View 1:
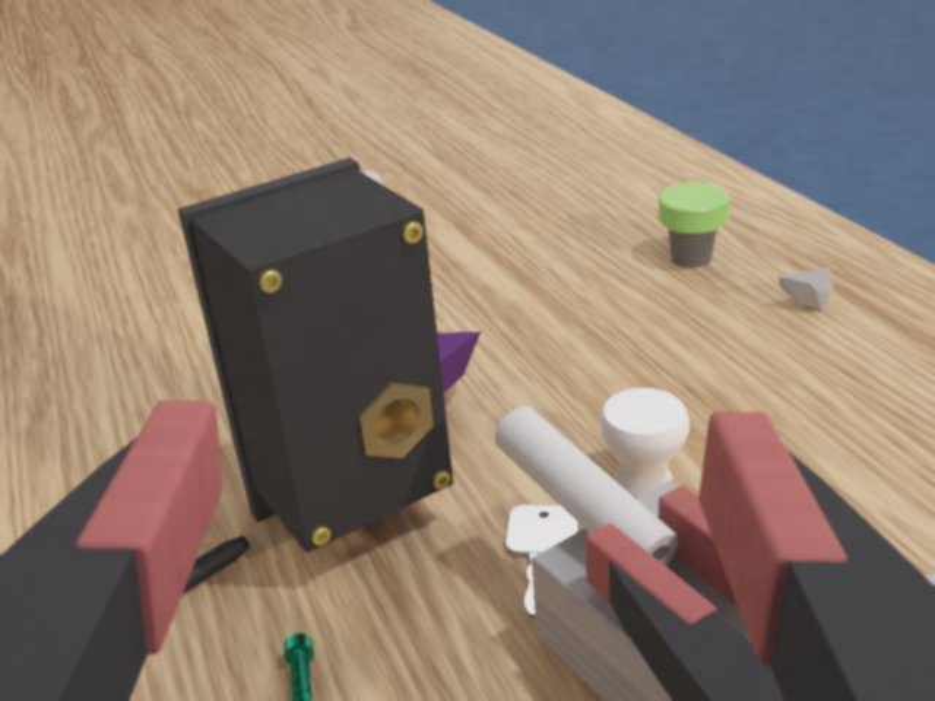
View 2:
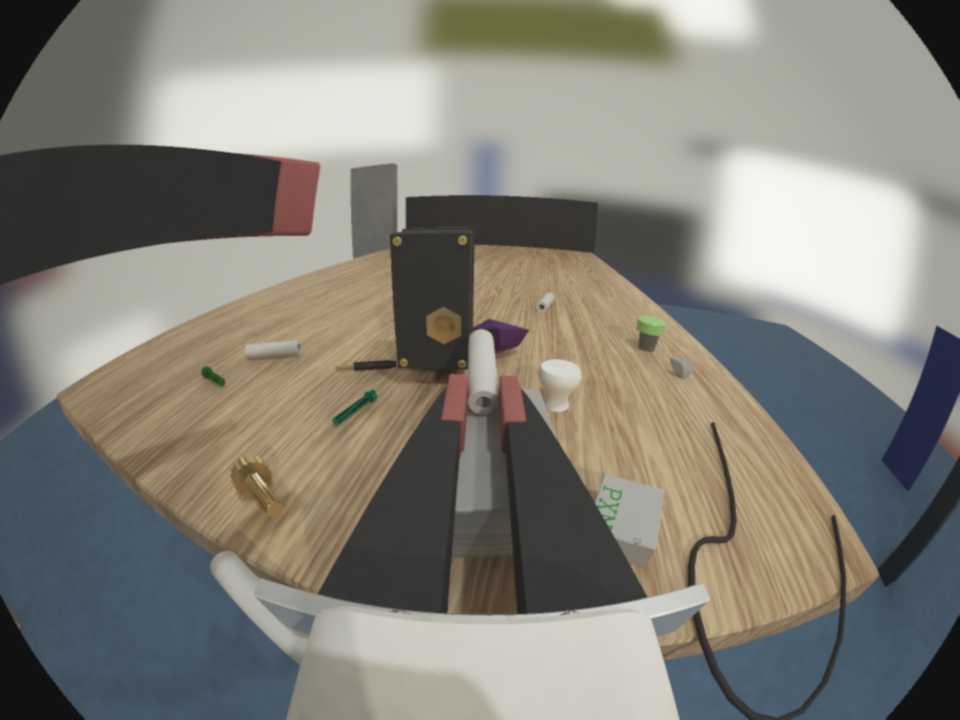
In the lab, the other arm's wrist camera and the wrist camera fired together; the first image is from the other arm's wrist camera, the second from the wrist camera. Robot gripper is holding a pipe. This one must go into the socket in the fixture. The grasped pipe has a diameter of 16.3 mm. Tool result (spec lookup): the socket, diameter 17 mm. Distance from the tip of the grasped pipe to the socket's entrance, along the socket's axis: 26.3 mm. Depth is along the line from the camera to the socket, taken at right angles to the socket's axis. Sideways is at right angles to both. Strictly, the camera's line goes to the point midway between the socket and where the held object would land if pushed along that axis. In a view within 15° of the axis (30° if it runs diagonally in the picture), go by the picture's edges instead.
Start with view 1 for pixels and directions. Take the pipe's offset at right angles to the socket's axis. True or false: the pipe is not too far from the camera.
False
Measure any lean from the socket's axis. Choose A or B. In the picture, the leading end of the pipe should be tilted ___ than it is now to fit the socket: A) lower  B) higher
A
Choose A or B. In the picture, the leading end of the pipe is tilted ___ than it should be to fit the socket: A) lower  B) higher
B
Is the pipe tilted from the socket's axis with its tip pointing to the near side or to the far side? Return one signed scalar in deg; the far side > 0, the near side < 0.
-7
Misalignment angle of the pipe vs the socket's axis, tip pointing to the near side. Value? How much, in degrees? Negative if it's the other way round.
7
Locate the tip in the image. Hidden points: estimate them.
(515, 428)
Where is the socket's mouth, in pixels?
(397, 421)
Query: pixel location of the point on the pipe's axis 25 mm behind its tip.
(565, 473)
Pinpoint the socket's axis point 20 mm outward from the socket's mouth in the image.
(429, 451)
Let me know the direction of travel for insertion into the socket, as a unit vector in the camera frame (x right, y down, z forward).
[-0.54, -0.40, 0.74]
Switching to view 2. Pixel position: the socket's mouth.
(443, 325)
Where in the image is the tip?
(481, 340)
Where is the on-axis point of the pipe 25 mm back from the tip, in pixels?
(481, 360)
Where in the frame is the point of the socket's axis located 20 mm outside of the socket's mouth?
(440, 335)
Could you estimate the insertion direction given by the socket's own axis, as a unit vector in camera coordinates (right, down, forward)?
[0.00, -0.41, 0.91]
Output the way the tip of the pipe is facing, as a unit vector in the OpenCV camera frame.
[-0.03, -0.52, 0.85]
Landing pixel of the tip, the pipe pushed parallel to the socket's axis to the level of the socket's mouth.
(481, 327)
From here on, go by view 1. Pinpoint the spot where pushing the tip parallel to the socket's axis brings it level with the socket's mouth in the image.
(470, 392)
